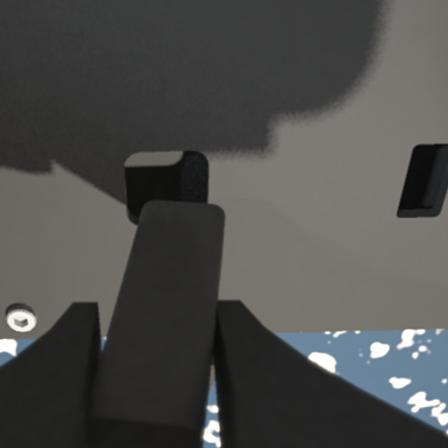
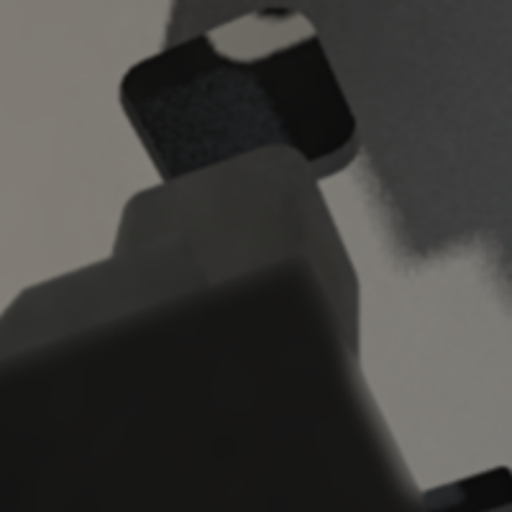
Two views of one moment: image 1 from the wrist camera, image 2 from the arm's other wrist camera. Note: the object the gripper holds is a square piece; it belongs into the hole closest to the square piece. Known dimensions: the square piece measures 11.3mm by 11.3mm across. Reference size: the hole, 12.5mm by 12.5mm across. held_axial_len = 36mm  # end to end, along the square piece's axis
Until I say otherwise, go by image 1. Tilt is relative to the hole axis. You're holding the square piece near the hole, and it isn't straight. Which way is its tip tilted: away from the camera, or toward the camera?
toward

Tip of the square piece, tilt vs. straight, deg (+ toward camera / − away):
3°

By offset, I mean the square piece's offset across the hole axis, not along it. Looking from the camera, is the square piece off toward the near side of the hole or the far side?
Far side

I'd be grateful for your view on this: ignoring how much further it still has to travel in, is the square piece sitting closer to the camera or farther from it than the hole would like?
farther

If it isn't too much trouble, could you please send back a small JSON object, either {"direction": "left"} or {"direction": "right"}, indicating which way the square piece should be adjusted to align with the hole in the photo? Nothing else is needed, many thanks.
{"direction": "left"}

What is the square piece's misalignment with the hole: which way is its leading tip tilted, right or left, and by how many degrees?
Right, 9 degrees
